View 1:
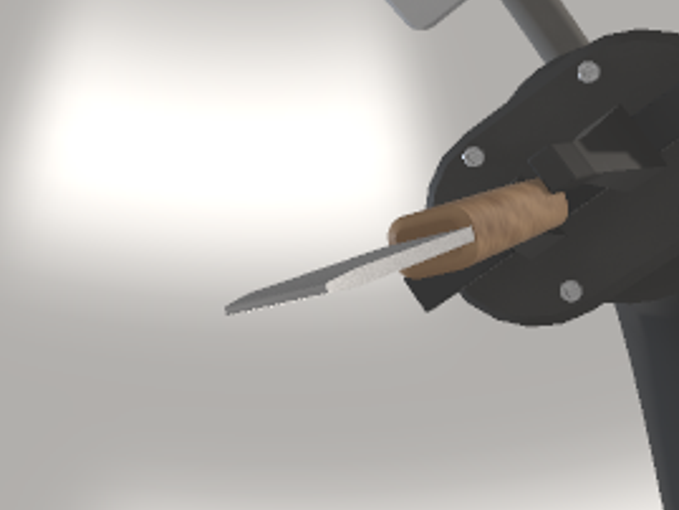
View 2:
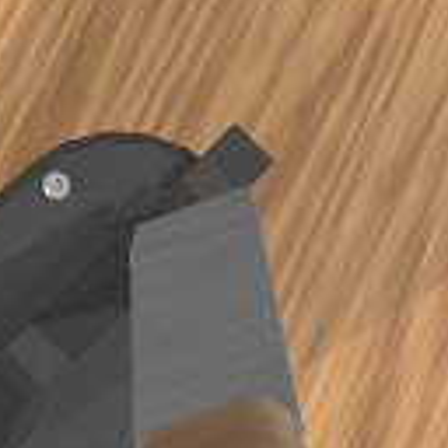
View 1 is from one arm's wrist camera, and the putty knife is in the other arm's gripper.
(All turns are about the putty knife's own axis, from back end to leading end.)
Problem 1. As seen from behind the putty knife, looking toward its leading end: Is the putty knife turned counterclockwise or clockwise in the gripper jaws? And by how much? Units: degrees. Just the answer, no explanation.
counterclockwise, 21°
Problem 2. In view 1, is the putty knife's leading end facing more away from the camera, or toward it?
toward
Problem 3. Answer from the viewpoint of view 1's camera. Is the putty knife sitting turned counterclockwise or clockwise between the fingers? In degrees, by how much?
clockwise, 21°
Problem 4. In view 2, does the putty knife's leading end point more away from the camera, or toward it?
away
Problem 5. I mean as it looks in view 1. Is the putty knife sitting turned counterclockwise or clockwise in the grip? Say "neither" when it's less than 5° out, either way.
clockwise
